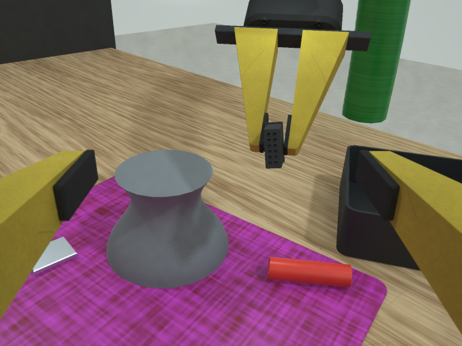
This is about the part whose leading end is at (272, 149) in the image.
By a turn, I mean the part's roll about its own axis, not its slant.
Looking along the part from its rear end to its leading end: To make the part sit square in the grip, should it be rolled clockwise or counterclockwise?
Counterclockwise
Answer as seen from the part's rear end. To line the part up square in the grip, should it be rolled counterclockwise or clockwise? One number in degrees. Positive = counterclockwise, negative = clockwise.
8
